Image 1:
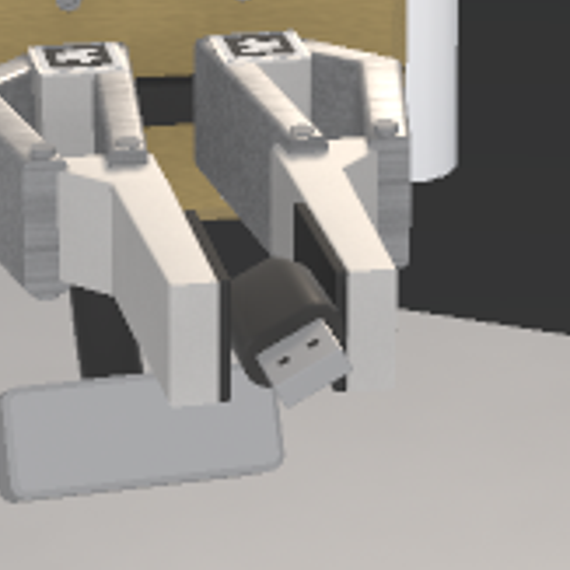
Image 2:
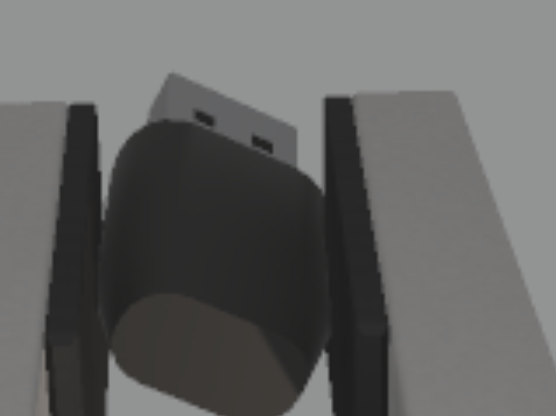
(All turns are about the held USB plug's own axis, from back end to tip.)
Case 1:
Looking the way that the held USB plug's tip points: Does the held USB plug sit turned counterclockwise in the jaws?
no

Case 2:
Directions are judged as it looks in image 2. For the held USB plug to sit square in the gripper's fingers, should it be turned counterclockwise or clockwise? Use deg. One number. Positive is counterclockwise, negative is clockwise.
+28
